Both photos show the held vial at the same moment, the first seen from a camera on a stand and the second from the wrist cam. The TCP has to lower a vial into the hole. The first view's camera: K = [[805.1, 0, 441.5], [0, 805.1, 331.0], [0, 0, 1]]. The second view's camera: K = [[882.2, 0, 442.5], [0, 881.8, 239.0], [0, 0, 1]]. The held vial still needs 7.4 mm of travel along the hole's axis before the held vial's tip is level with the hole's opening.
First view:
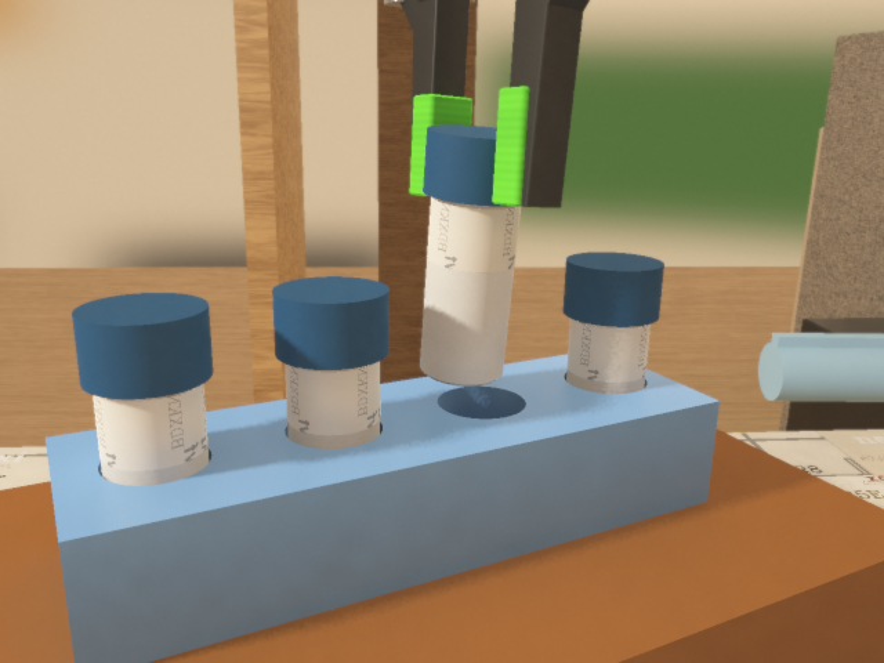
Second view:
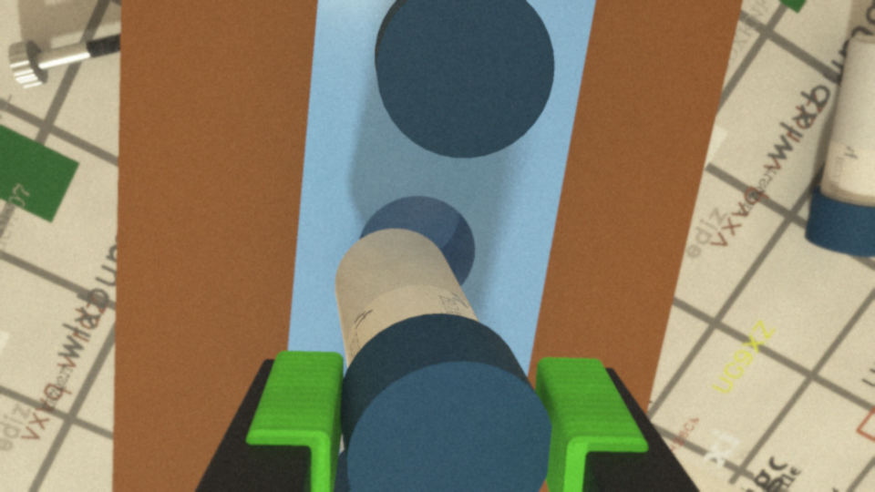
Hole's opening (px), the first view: (481, 401)
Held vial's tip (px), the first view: (461, 371)
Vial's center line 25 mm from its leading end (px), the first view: (469, 278)
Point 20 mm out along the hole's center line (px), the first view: (484, 327)
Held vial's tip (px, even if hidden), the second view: (392, 281)
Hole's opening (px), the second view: (416, 252)
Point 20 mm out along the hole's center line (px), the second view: (424, 291)
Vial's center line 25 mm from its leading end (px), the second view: (411, 337)
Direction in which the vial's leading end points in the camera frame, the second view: [-0.18, -0.31, 0.93]
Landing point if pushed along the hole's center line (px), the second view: (390, 267)
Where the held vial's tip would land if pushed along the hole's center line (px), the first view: (460, 398)
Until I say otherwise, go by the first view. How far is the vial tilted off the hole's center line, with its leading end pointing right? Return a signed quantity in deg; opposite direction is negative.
-3
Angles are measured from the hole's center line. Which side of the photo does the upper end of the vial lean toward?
The right.
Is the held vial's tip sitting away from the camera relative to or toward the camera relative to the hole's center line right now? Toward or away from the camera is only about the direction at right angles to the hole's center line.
Away
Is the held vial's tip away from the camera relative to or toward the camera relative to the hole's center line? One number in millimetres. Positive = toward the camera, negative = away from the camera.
-2
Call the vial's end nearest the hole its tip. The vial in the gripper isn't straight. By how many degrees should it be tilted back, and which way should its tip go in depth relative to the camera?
3°, tip toward the camera
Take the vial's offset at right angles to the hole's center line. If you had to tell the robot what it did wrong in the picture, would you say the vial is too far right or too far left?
I'd say it's too far left.
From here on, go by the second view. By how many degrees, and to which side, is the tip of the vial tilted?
5° to the left
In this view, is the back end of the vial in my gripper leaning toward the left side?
No
